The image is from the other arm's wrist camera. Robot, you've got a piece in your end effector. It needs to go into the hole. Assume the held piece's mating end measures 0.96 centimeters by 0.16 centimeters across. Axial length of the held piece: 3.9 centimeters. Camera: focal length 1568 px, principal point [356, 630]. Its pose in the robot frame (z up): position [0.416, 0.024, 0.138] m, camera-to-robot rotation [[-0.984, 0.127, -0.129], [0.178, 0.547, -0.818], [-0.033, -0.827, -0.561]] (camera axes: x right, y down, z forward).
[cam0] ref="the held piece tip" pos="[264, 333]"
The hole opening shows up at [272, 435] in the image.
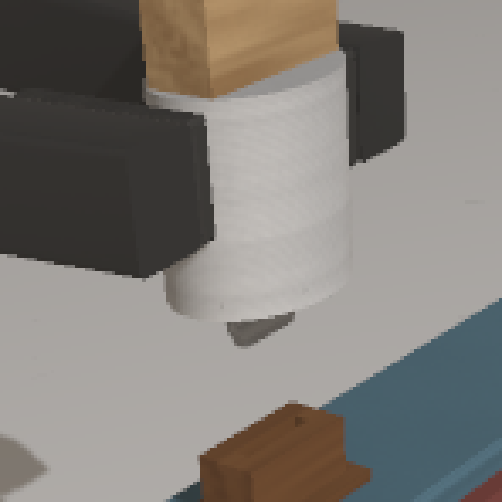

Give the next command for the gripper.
Turn the piece 2° clockwise, as seen from its top. Then push it straight in.
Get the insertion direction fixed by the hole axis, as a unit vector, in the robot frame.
[0.00, 0.00, -1.00]
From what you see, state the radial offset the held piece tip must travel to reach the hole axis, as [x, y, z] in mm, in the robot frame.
[0.0, 0.0, 0.0]
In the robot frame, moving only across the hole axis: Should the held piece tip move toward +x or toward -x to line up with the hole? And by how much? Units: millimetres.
0.0 mm
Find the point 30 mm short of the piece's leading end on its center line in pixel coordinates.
[242, 18]
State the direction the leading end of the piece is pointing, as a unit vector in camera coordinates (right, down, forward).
[0.03, 0.83, 0.56]
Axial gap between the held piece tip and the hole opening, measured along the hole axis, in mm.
11.3 mm
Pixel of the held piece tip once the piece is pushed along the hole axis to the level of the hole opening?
[272, 435]
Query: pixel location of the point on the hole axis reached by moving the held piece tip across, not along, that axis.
[265, 333]
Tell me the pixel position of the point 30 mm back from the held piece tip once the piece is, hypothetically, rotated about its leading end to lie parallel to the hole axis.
[242, 18]
